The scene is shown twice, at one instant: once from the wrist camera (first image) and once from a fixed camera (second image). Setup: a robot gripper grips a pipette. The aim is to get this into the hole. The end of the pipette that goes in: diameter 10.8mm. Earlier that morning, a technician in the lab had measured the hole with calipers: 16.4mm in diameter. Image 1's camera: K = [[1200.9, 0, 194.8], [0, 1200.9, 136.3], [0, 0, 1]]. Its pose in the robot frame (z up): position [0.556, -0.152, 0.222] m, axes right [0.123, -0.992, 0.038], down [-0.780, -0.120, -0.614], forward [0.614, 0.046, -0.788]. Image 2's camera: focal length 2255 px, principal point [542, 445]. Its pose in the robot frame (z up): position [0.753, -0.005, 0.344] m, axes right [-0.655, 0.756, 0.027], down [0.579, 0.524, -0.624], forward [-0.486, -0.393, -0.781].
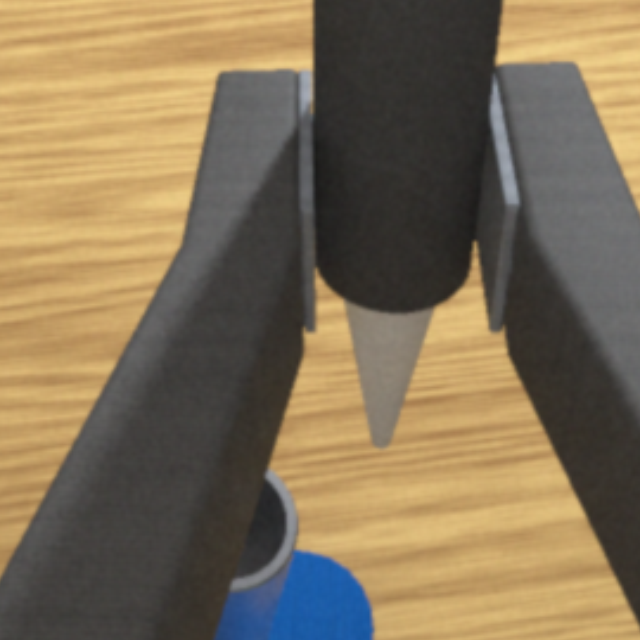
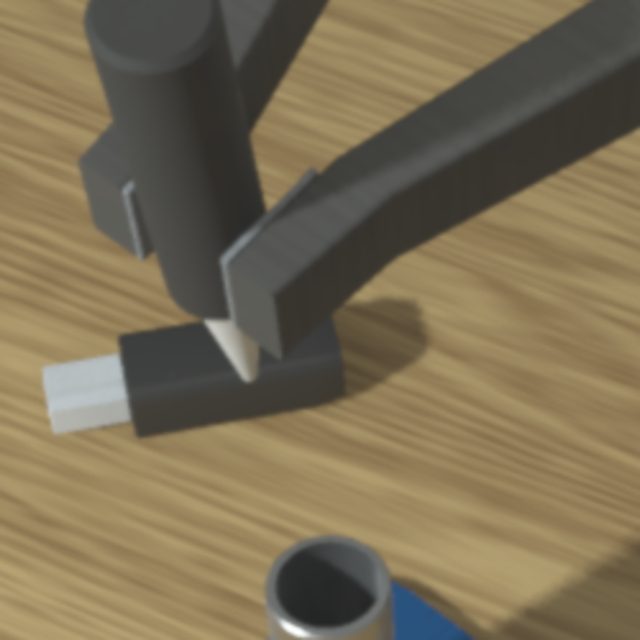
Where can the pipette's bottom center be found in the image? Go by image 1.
[381, 440]
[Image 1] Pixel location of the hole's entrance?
[228, 519]
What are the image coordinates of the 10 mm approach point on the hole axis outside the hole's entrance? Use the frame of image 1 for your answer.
[233, 492]
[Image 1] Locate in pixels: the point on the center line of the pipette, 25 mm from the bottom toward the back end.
[389, 291]
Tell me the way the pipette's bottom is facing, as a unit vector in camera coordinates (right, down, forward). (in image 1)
[0.06, 0.76, 0.64]
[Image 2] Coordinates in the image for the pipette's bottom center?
[249, 374]
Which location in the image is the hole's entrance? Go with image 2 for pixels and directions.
[328, 584]
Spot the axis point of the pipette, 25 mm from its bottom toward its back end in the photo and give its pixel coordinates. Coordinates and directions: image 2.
[226, 290]
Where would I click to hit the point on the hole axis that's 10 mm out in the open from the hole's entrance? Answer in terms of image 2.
[325, 546]
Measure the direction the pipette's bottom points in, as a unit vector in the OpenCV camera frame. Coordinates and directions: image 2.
[0.01, 0.43, 0.90]
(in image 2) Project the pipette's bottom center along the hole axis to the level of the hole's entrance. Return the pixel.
[266, 522]
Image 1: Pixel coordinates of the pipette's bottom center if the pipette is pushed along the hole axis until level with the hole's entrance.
[339, 549]
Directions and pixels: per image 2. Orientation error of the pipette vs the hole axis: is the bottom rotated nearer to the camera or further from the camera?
further
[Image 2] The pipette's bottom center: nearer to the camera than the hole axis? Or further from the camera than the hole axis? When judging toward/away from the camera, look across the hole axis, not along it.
further
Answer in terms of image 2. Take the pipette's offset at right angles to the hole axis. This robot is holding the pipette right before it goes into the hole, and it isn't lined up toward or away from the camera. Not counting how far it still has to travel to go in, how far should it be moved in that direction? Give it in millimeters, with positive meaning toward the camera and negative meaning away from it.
+13.1 mm
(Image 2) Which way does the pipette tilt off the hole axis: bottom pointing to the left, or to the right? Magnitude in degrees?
right, 4 degrees
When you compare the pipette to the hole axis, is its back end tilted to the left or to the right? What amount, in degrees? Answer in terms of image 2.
left, 4 degrees
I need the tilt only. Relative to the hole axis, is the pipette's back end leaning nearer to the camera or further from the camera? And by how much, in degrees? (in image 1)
further, 10 degrees
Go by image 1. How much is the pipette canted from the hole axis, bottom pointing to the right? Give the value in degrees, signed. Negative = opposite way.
9
